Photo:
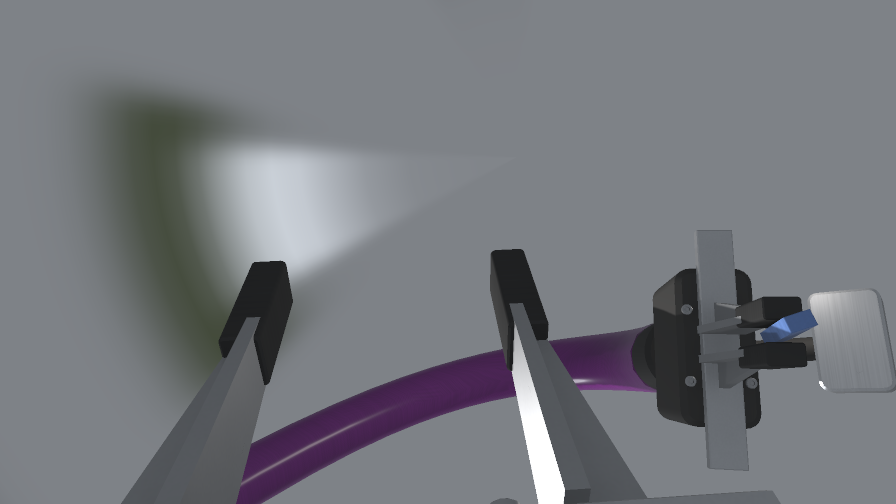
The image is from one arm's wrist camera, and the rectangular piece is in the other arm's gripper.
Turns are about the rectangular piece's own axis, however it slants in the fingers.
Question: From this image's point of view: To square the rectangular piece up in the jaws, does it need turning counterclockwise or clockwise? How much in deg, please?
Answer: Clockwise, 20 degrees

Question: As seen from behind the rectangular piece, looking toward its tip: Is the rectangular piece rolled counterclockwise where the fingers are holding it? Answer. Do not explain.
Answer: No

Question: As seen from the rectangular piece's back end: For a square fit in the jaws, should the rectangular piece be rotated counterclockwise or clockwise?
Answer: Counterclockwise

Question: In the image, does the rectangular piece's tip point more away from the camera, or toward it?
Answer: Toward
